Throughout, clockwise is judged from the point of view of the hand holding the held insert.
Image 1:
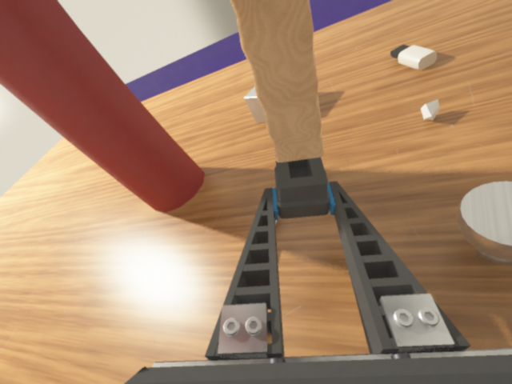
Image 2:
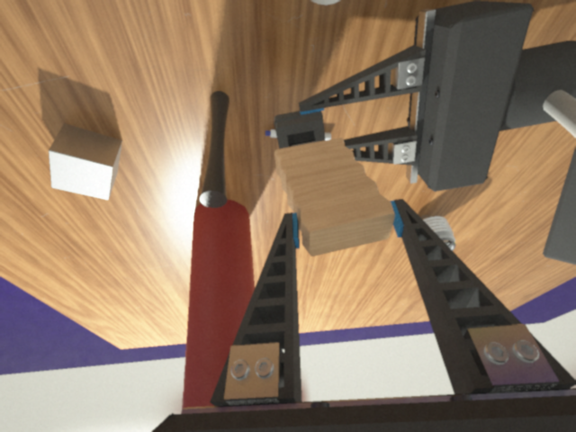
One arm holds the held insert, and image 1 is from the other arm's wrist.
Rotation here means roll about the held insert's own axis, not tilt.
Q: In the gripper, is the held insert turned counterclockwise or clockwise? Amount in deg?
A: Clockwise, 6°
